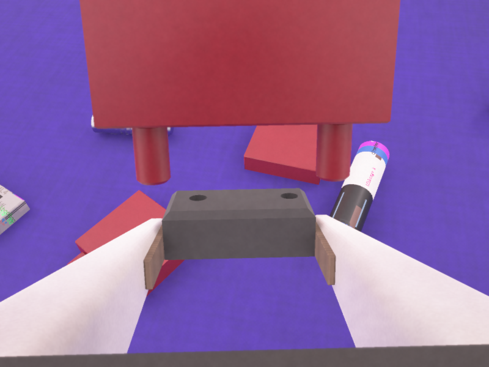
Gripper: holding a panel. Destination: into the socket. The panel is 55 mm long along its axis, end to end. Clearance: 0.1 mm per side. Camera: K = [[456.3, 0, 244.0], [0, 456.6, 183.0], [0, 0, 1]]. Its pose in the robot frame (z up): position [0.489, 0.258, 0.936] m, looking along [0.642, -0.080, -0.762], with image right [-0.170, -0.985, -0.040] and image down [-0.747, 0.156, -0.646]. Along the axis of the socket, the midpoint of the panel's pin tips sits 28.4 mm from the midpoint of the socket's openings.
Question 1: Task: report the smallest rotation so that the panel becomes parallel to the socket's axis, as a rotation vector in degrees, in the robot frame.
[0, 0, 0]

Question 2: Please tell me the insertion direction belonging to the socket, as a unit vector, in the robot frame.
[-0.52, 0.11, -0.85]

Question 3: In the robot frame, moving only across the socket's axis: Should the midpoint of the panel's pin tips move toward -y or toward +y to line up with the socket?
-y

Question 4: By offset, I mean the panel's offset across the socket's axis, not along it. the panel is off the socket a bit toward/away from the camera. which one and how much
toward, 71.7 mm

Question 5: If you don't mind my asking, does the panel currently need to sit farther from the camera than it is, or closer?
farther

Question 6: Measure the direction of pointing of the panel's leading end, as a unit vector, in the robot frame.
[-0.52, 0.11, -0.85]

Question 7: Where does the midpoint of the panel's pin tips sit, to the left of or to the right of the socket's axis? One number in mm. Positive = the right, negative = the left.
0.0

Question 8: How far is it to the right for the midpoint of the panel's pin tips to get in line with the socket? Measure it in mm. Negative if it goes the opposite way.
0.0
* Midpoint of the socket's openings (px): [243, 196]
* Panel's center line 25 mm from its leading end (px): [240, 29]
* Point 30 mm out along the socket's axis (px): [242, 109]
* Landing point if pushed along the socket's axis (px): [245, 318]
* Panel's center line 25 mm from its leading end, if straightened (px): [240, 29]
